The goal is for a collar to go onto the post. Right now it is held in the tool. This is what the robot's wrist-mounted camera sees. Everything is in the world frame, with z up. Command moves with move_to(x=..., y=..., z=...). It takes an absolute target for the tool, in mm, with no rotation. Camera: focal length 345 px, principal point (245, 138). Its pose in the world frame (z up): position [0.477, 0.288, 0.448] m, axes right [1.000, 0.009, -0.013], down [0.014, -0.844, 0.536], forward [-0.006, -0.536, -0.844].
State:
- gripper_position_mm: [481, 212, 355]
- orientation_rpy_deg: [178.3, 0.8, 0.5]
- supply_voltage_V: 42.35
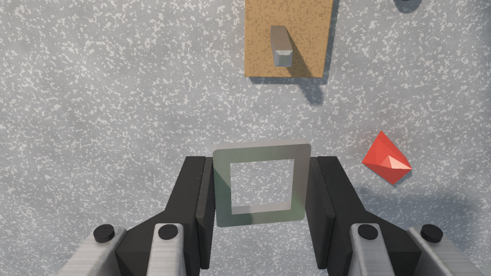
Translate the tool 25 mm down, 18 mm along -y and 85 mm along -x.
move_to(x=396, y=194, z=330)

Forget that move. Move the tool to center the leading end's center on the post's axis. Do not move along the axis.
move_to(x=496, y=223, z=355)
